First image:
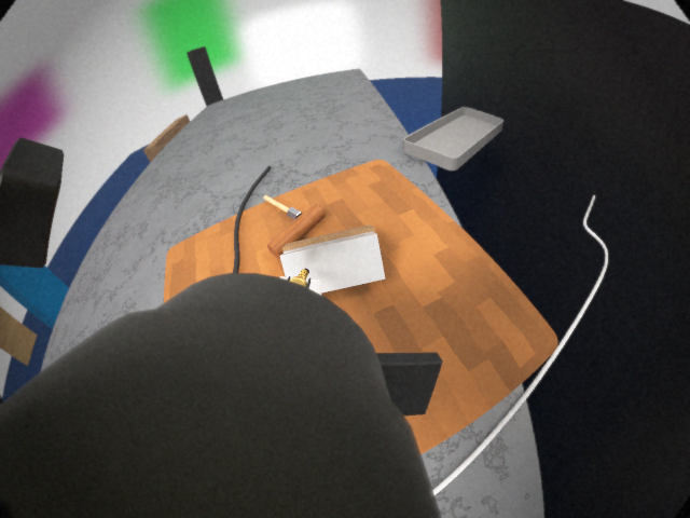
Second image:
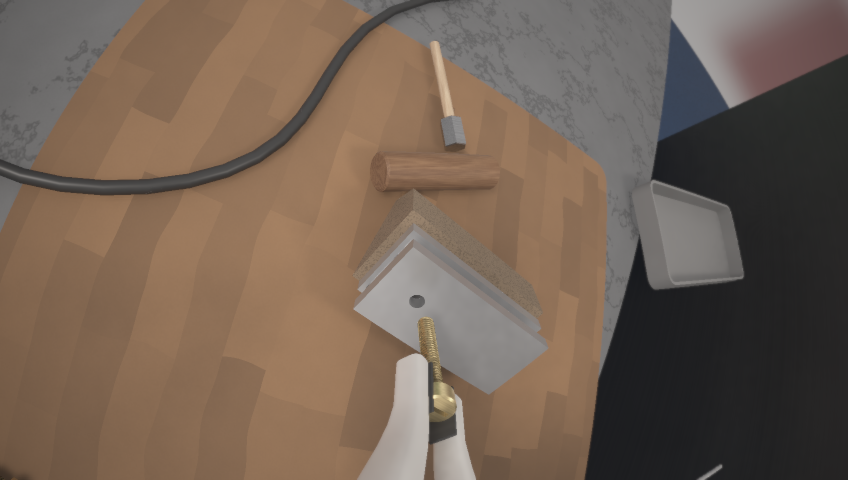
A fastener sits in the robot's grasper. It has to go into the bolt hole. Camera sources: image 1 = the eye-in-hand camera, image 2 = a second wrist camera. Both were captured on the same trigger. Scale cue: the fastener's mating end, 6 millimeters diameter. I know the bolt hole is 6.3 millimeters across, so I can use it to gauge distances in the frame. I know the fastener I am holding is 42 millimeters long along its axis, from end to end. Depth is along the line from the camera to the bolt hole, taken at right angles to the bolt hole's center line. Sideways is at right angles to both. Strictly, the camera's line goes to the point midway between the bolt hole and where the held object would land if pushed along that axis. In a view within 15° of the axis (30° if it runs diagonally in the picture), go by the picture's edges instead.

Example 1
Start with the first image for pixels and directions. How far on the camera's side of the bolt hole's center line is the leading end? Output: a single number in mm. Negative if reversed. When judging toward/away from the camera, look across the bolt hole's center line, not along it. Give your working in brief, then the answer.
The first image: leading end at (304, 273), bolt hole at (305, 272)
The second image: leading end at (425, 322), bolt hole at (417, 301)
Let g be the gap along the axis, d the offset away from the first image's camera, and s the offset to the right in the first image
s ≈ -0.7 mm
In the first image it looks 1.0 mm out along the axis: 0.28 g + 0.96 d + 0.01 s = 1.0
In the second image it looks 7.6 mm out along the axis: 0.57 g + 0.2 d + 0.79 s = 7.6
Solving: g = 15.5 mm, d = -3.5 mm
Final answer: 3.5
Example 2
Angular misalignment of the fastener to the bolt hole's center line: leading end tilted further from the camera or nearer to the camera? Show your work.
If it were straight, the fastener would be seen about 16° from end-on
It's seen about 13° from end-on
Its back end leans 16 - 13 = 3° nearer to the camera, so its leading end points further from the camera
Final answer: further
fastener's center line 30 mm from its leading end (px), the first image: (299, 282)
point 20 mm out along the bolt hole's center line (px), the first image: (302, 279)
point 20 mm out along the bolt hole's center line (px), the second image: (416, 334)
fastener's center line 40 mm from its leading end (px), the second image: (436, 404)
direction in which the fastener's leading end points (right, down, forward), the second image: [-0.07, -0.42, 0.90]
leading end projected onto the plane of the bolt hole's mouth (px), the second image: (424, 298)
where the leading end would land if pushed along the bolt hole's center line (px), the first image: (306, 268)
